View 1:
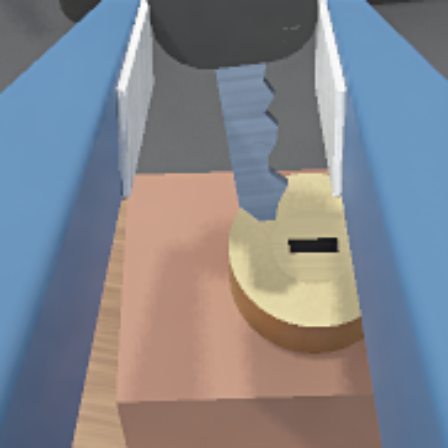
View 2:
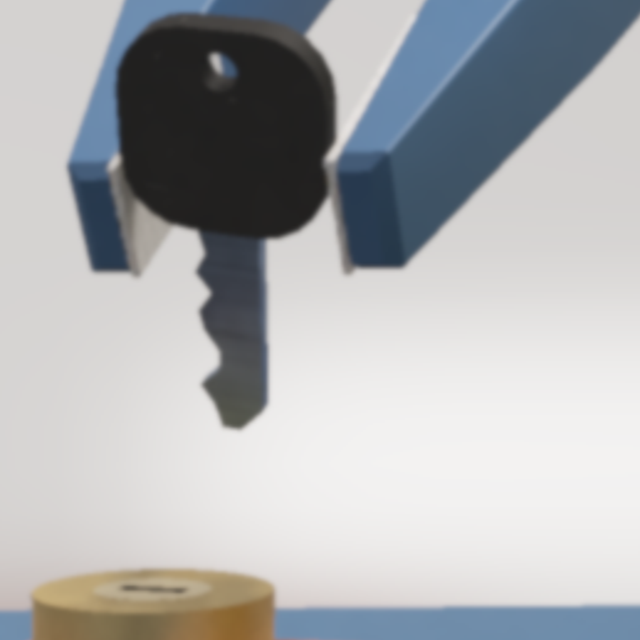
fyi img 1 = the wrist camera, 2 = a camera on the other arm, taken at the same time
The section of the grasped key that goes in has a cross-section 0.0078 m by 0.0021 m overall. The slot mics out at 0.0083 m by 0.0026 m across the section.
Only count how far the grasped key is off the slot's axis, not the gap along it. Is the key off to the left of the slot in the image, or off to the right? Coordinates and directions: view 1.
It's off to the left.
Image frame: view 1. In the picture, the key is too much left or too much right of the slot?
Too much left
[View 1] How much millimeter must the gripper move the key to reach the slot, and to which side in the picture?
7.5 mm to the right
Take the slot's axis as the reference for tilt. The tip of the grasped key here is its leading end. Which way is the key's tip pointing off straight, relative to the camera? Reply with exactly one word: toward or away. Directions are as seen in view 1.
toward
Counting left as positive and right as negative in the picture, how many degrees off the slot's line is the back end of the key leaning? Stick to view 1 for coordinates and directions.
11°
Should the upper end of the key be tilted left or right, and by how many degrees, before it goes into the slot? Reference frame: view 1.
Right, 11 degrees
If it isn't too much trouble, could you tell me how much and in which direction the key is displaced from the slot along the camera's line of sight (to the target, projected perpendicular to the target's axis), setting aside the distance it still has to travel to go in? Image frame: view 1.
6.4 mm toward the camera
